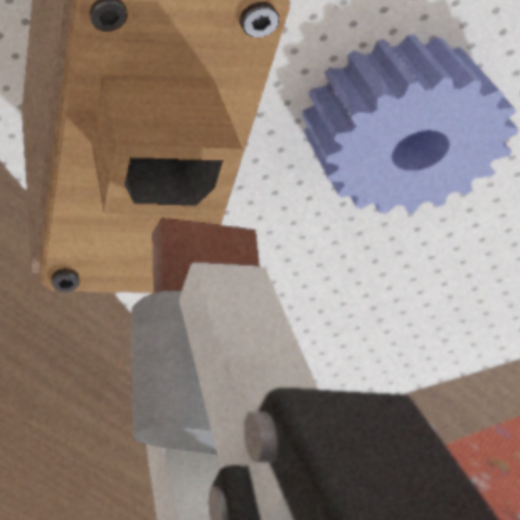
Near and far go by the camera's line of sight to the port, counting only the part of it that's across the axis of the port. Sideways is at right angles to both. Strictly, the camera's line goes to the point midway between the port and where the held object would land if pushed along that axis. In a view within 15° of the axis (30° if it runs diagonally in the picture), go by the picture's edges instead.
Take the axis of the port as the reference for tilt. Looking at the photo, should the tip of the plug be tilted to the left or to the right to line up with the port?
To the left.

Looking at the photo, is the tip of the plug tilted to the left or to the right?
To the right.

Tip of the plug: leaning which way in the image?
Right

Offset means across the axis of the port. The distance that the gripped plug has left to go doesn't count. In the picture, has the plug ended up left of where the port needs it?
No

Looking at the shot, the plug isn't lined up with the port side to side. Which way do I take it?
Left

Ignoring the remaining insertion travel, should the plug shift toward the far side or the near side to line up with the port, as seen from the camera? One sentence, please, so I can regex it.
It should shift toward the near side.

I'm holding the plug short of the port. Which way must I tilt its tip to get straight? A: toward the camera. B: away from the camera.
B
